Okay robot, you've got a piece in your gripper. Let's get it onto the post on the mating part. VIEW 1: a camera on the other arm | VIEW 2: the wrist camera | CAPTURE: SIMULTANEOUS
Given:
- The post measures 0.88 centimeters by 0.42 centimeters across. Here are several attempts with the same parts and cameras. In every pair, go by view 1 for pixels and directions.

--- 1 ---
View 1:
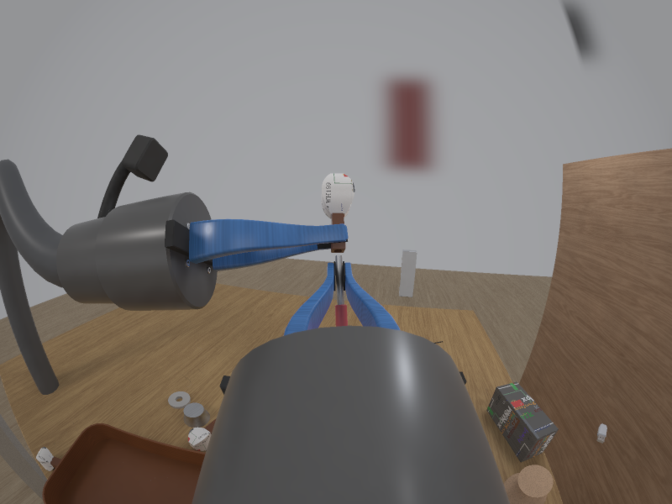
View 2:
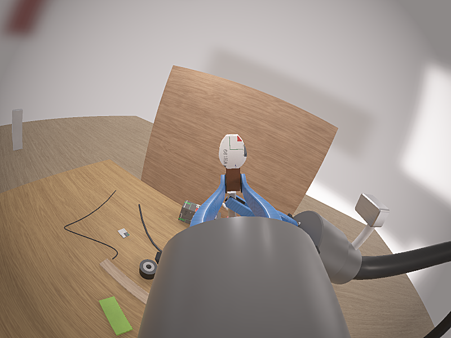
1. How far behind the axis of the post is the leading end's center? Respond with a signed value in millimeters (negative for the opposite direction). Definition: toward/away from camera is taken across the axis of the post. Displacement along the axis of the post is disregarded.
-1.6

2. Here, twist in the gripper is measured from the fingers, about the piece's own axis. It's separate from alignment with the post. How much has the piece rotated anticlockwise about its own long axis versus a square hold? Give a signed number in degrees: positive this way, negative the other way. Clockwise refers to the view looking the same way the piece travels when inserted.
0

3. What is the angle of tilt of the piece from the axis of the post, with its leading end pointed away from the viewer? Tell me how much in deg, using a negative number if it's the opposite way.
0

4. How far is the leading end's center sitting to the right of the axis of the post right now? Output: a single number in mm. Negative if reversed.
0.0

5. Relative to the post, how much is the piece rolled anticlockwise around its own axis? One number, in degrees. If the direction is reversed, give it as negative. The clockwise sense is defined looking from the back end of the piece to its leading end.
0

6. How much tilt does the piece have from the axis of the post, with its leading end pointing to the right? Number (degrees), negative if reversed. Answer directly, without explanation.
-2

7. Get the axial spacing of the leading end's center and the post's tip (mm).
3.2

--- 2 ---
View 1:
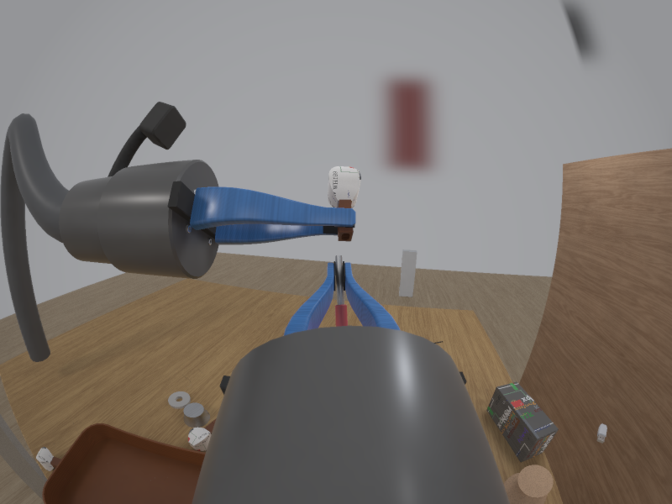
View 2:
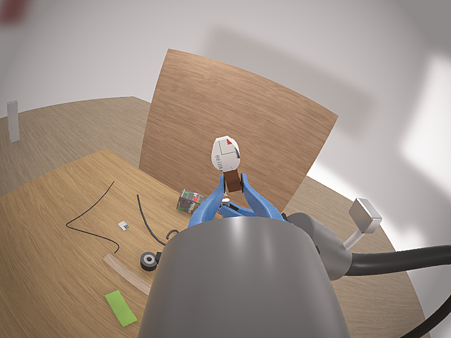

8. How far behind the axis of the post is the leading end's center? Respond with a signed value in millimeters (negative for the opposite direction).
-10.0

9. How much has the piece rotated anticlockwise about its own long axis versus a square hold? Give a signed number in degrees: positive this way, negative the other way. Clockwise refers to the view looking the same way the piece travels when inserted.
0

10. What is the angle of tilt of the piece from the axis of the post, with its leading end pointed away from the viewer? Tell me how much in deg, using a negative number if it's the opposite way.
-12

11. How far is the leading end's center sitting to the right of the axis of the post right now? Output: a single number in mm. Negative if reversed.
5.1

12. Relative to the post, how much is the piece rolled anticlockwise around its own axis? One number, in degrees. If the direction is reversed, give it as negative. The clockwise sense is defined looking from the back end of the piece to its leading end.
0

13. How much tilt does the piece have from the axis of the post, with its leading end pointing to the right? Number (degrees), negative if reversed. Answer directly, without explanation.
-1

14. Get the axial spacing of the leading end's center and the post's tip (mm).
10.2

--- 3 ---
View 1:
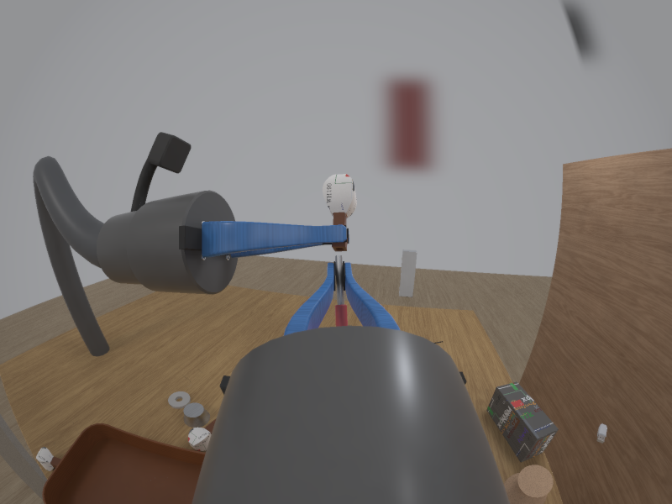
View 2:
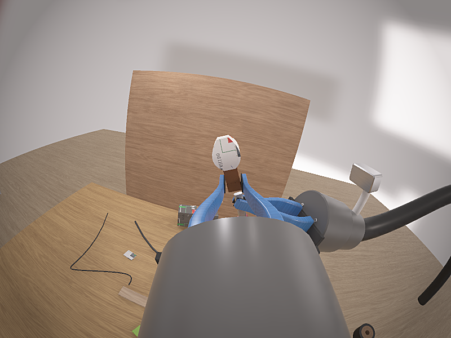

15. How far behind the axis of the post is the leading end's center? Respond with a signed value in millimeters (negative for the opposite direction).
1.9

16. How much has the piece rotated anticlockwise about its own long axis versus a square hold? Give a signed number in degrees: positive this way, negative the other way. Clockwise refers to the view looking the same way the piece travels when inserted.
0

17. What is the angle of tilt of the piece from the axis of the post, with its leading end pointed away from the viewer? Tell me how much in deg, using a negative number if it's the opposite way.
-2

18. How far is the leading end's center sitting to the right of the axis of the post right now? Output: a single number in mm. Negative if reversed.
1.0

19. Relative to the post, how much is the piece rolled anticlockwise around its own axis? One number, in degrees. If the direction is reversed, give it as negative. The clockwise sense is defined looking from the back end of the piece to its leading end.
-12

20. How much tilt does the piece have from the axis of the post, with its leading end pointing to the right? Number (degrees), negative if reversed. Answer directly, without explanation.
-4

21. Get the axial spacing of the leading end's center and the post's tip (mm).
5.0

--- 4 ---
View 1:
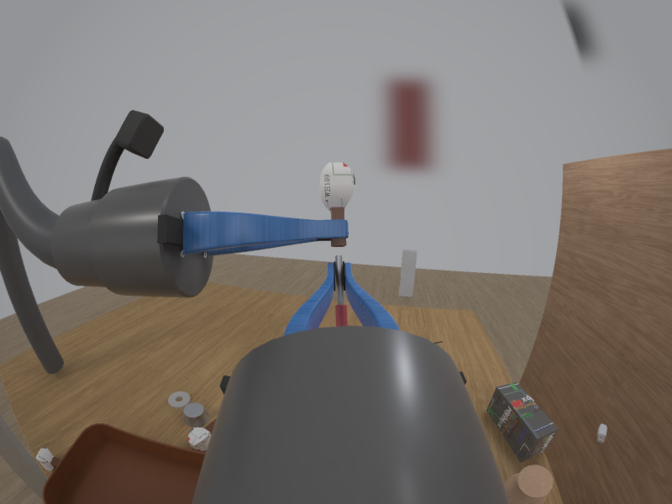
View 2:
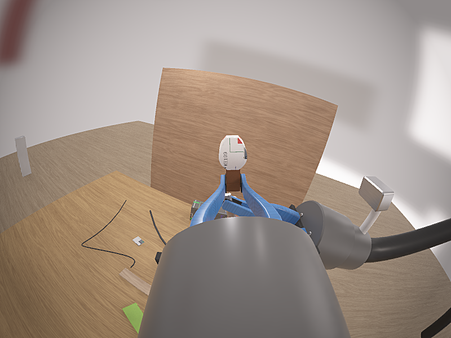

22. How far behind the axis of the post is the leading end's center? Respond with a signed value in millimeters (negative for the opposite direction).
-7.7

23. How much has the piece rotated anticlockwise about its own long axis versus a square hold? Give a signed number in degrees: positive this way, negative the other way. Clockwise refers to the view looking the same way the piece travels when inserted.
0

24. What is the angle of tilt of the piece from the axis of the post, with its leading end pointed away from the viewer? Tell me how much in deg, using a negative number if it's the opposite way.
9

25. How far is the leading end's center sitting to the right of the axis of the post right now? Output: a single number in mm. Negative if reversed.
0.4

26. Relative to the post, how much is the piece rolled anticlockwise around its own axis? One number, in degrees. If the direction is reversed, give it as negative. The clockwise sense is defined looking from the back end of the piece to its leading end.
0

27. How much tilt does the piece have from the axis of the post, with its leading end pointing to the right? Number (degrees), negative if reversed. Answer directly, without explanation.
-1

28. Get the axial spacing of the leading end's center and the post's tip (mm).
4.9
